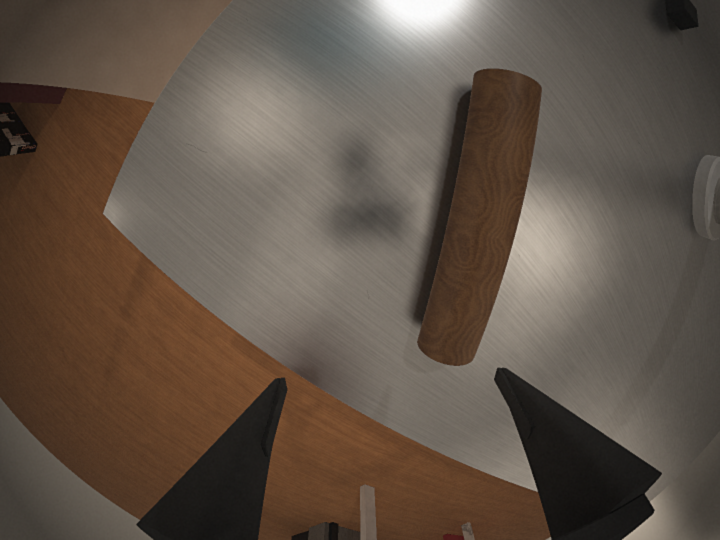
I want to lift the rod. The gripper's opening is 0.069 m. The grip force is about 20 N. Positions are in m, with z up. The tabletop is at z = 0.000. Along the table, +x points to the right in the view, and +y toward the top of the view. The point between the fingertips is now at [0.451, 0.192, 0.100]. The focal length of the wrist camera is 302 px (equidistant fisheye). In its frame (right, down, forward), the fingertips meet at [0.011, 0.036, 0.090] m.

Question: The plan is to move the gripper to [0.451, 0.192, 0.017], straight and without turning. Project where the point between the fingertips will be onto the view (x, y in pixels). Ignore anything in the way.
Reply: [378, 282]

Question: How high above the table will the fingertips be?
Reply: 0.017 m

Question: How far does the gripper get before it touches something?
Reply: About 0.068 m
